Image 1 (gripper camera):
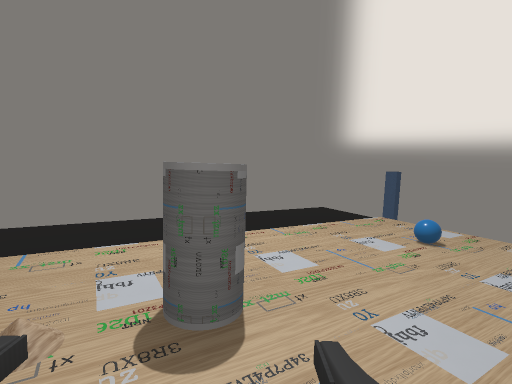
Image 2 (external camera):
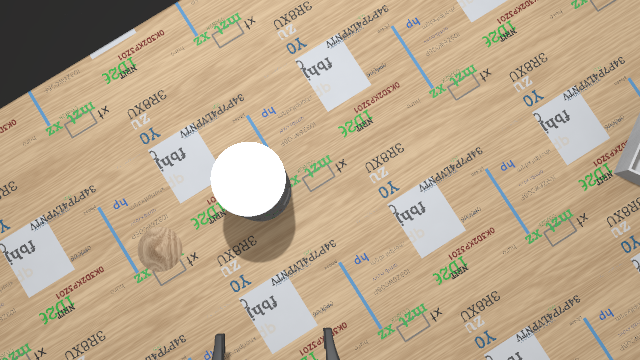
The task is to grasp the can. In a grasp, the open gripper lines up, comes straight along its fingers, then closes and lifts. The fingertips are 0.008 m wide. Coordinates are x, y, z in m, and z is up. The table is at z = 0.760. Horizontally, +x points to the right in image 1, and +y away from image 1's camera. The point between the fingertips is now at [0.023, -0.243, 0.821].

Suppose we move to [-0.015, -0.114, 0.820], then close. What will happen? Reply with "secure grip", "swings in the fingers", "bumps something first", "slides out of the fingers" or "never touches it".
bumps something first

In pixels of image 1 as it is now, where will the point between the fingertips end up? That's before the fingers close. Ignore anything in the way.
[173, 240]

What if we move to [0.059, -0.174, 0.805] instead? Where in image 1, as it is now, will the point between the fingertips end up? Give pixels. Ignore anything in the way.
[270, 297]

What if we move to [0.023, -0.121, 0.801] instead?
[219, 268]

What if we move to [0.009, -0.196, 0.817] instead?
[173, 293]
